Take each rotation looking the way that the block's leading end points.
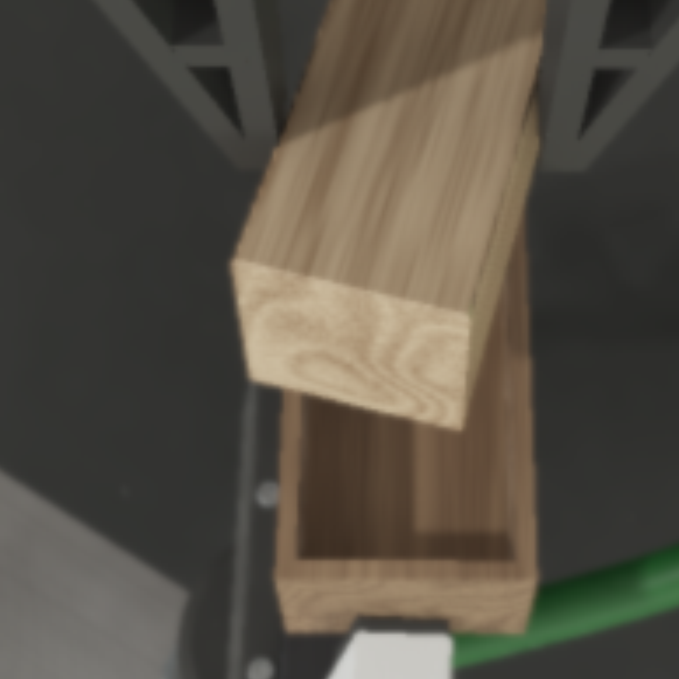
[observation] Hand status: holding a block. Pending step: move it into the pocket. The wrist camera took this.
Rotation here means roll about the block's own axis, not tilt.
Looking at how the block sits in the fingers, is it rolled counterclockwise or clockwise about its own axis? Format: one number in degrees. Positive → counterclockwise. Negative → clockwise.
-15

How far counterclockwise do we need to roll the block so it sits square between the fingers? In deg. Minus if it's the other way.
15
